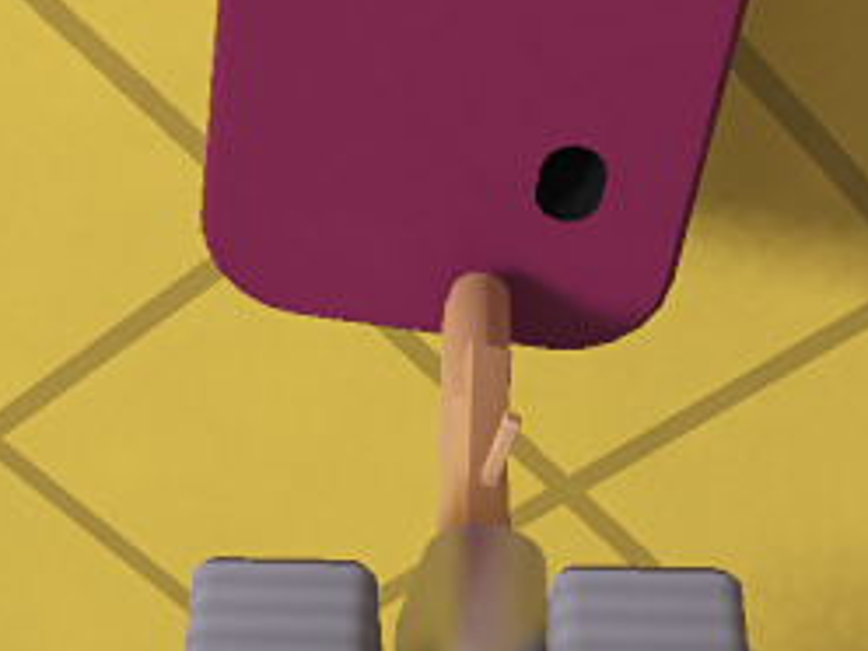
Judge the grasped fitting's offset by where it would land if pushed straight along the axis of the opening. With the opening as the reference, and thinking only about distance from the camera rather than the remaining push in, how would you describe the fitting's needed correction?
Closer to the camera
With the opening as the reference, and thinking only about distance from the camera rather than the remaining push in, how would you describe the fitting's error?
Further from the camera than the target
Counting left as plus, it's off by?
5.9 mm
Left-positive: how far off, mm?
5.9 mm
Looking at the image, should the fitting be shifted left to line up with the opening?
No
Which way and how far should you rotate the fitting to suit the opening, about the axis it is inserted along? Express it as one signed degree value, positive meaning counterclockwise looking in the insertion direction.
+7.6°
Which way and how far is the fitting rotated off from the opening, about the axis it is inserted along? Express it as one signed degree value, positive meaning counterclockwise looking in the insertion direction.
-7.6°
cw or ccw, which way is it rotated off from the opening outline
cw
